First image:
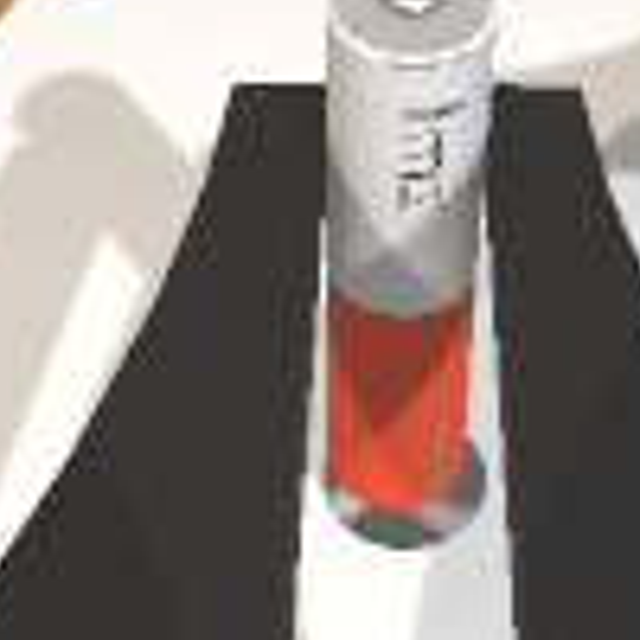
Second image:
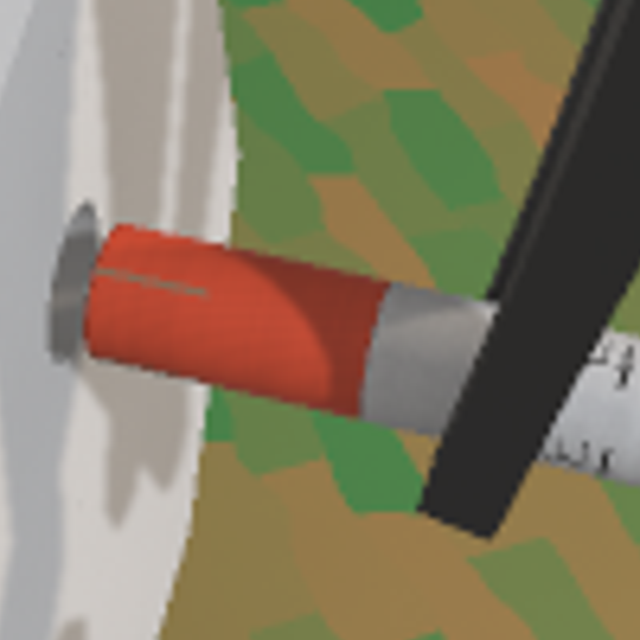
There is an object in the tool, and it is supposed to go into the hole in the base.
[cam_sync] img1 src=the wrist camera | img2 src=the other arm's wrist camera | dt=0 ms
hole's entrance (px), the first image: (404, 477)
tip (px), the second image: (104, 290)

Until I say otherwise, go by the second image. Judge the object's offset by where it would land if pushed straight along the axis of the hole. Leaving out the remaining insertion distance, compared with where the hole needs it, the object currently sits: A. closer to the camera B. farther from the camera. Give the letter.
B

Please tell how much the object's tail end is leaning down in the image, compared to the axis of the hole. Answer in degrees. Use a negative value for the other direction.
1
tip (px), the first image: (394, 453)

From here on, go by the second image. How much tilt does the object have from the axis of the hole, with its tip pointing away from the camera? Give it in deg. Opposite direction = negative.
1
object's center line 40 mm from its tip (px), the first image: (409, 51)
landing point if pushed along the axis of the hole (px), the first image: (394, 470)
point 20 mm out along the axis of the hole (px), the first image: (402, 300)
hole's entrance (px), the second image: (74, 283)
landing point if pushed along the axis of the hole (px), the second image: (77, 285)
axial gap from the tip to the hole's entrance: 2.2 mm
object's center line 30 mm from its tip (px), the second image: (492, 377)
